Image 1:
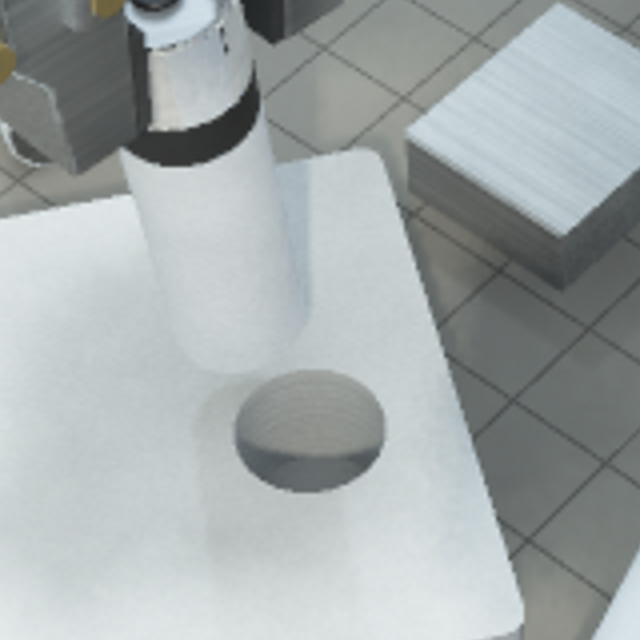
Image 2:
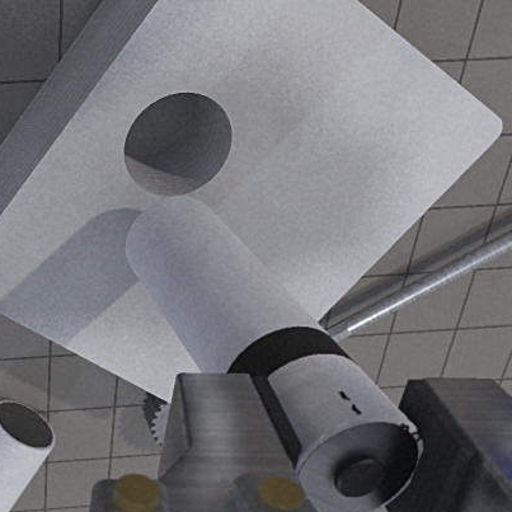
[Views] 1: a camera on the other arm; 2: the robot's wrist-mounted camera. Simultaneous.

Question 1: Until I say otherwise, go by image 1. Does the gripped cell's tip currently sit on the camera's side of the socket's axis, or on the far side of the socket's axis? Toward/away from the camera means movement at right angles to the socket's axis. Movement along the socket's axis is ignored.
far side

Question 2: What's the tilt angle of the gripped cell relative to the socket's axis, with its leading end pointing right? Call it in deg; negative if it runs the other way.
4

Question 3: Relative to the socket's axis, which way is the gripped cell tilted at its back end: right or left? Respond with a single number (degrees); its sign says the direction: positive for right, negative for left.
-4

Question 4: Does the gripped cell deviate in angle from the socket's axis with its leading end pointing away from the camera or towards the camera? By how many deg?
away, 3°

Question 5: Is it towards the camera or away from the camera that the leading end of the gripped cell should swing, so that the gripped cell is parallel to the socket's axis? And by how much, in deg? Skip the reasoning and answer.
towards, 3°
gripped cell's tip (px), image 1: (239, 319)
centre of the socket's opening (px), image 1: (310, 429)
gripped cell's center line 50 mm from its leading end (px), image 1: (178, 79)
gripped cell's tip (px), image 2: (170, 239)
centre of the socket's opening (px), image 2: (177, 145)
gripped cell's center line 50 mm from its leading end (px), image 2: (299, 400)
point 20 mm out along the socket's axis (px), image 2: (211, 188)
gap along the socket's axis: 9.8 mm
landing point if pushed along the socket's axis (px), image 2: (157, 216)
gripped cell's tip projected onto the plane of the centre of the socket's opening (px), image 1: (245, 362)

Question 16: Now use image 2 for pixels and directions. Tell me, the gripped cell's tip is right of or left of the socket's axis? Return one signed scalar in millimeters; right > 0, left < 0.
-2.3

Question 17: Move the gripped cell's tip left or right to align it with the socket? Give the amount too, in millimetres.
right, 2.3 mm
